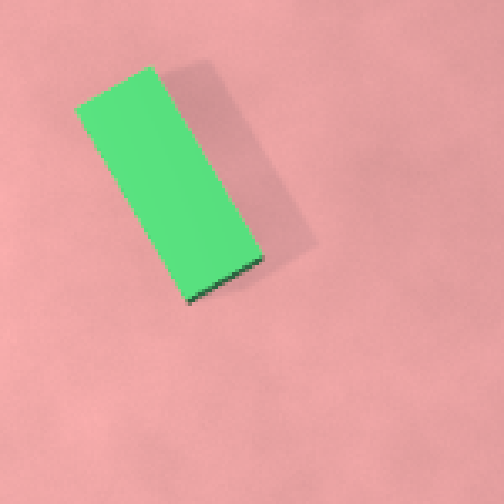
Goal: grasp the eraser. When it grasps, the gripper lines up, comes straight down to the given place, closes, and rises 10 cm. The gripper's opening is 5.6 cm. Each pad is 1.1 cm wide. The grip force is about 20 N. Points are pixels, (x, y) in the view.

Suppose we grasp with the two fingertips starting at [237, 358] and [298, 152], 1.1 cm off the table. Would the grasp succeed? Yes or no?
No
